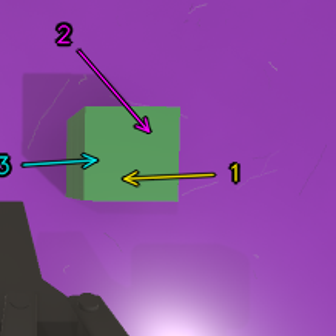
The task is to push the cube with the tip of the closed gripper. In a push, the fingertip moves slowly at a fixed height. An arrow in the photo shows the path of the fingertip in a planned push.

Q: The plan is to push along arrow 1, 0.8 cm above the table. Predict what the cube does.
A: It slides, and turns clockwise by about 25° (seen from above).
